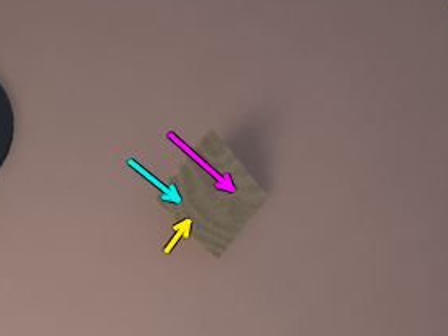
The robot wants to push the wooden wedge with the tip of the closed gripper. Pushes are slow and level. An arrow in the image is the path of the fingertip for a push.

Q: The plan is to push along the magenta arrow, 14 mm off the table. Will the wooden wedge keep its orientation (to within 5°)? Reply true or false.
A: false
